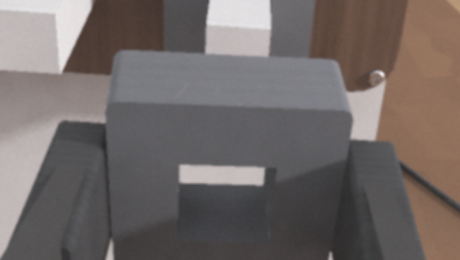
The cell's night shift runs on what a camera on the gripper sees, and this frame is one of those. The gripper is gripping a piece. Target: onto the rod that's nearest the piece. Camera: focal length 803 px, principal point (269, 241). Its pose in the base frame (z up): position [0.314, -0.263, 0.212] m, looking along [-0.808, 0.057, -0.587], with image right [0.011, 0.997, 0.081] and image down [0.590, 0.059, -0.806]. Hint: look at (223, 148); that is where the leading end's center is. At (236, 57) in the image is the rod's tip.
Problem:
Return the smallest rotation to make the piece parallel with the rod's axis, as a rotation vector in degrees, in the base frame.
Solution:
[0, -4, -3]

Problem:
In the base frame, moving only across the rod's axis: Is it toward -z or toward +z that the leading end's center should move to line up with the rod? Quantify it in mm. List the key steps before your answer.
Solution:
Move to the right ≈ 1.6 mm, along [0.00, 1.00, 0.00]
Move away from the viewer ≈ -2.2 mm, along [0.00, 0.00, -1.00]
z: 1.6 × 0.0 + -2.2 × -1.0 = 2.2 mm
=> +z, 2.2 mm

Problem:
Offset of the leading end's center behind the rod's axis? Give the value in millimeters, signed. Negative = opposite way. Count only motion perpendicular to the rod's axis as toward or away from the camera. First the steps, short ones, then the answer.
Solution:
Leading end at (223, 148), rod at (236, 57)
Gap along the axis ≈ 36.4 mm
Pushed straight on, it lands at (228, 66)
Its miss has a component of 9.6 px away from the viewer
Scale that way ≈ 4.32 px/mm
Offset = 9.6 / 4.32 = 2.2 mm
=> +2.2

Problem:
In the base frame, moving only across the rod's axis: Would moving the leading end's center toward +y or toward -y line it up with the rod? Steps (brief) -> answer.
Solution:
Move to the right ≈ 1.6 mm, along [0.00, 1.00, 0.00]
Move away from the viewer ≈ -2.2 mm, along [0.00, 0.00, -1.00]
y: 1.6 × 1.0 + -2.2 × 0.0 = 1.6 mm
=> +y

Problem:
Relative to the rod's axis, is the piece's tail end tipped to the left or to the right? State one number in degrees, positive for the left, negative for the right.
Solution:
-3

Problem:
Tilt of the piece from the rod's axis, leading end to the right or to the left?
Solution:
left

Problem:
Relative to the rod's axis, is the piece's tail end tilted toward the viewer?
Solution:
no

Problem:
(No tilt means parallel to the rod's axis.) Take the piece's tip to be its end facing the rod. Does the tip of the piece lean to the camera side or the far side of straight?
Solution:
It leans to the camera side, by 4°.

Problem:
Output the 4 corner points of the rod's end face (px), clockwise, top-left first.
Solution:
(206, 24), (270, 29), (265, 88), (204, 83)

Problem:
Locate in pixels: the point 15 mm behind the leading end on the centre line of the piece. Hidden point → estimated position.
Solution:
(225, 198)

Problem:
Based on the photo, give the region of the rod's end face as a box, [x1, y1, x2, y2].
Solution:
[204, 24, 270, 88]

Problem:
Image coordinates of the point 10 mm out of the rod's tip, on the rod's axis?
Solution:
(236, 76)

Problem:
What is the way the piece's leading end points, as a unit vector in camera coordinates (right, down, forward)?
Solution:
[-0.07, -0.65, 0.76]
